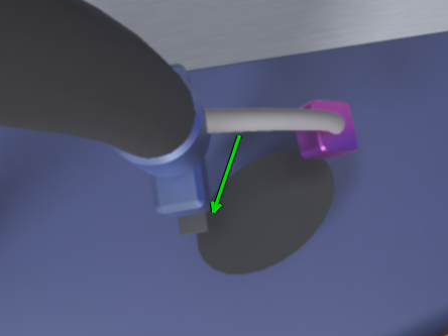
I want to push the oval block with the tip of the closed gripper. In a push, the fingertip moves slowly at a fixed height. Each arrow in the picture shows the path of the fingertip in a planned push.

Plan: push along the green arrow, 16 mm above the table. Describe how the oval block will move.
It slides, and turns counterclockwise by about 20° (seen from above).
